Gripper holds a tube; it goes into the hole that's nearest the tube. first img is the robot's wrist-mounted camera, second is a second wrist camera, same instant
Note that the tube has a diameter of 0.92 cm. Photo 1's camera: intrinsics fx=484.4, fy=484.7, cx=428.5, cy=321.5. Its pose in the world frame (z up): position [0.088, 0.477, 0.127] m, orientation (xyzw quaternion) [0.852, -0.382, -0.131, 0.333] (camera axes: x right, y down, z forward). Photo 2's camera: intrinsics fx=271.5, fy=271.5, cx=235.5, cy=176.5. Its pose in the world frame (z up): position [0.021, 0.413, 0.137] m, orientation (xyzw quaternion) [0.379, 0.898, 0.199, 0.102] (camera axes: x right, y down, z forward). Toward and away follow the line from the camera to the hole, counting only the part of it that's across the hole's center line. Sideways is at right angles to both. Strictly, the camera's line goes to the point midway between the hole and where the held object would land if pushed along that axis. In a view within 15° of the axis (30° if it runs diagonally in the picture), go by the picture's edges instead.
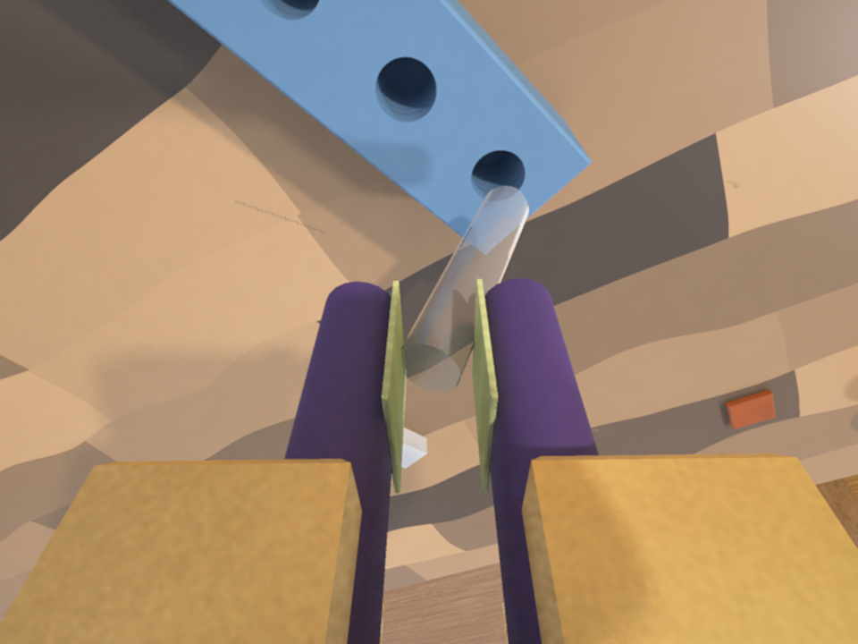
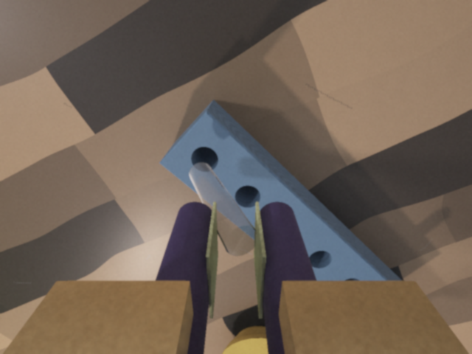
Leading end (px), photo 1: (506, 205)
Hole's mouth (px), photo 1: (498, 176)
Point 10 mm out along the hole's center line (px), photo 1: (504, 198)
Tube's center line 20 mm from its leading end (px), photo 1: (479, 261)
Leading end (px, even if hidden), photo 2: (200, 172)
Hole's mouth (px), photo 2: (204, 159)
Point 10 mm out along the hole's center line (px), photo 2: (201, 168)
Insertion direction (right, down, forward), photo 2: [0.03, -0.43, 0.90]
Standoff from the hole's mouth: 13.1 mm
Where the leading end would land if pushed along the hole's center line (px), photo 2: (204, 159)
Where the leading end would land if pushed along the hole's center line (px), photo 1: (497, 176)
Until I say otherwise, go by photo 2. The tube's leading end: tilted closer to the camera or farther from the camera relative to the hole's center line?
Farther
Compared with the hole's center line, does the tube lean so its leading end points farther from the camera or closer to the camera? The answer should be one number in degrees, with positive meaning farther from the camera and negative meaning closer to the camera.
9
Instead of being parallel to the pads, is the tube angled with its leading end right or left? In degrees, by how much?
20° left
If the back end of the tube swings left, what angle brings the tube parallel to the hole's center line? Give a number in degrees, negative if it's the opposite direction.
20
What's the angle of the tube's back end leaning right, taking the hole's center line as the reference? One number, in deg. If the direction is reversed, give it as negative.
20
